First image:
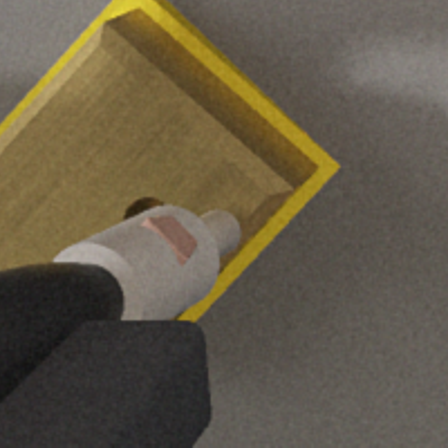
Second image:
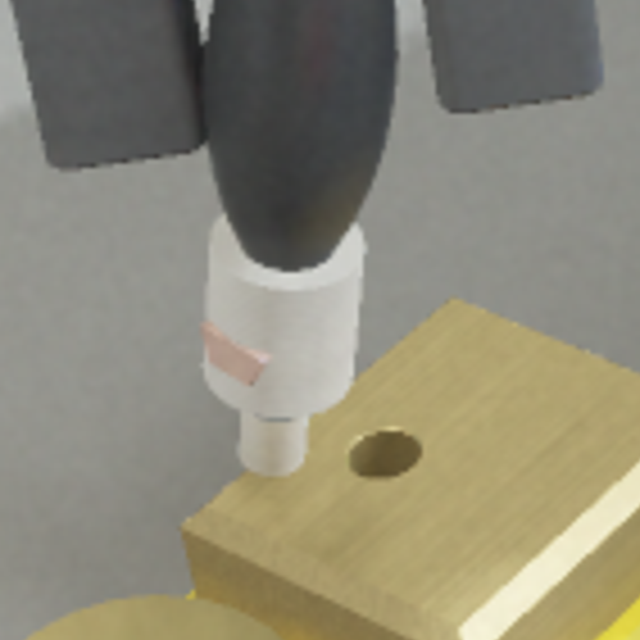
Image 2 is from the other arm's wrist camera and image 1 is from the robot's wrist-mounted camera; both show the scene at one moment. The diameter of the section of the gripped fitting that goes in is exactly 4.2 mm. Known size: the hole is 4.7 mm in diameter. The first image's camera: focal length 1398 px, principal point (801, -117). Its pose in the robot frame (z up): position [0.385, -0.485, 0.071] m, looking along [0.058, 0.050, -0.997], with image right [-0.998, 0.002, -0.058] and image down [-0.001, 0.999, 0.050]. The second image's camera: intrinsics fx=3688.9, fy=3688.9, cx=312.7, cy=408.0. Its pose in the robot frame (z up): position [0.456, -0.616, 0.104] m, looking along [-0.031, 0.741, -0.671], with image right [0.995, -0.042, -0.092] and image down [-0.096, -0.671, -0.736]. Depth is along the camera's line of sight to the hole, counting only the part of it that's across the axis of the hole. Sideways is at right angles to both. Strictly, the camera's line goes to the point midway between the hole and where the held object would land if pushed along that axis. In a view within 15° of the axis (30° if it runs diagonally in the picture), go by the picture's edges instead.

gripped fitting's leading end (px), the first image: (221, 230)
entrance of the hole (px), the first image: (148, 222)
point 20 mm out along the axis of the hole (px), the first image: (31, 310)
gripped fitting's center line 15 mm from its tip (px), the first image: (109, 289)
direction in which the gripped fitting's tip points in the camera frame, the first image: [0.21, -0.08, 0.97]
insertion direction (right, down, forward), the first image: [0.00, -0.11, 0.99]
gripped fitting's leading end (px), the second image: (271, 456)
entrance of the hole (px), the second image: (383, 453)
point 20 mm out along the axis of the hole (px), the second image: (336, 197)
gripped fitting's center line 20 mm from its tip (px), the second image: (290, 201)
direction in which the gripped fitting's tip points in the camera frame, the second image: [-0.06, 0.76, 0.64]
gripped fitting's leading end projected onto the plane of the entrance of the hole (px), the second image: (273, 463)
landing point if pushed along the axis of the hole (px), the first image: (224, 228)
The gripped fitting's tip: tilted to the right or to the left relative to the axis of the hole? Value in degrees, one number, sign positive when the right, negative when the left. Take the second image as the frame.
-12
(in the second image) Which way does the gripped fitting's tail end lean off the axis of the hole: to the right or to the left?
right
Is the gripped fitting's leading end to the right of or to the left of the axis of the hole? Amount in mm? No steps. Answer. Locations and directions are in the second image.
6.9 mm left
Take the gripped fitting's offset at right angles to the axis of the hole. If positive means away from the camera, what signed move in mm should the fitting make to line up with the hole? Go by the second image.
-1.2 mm
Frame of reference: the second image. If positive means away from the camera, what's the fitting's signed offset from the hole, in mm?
+1.2 mm
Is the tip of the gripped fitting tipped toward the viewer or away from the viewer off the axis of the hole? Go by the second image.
away
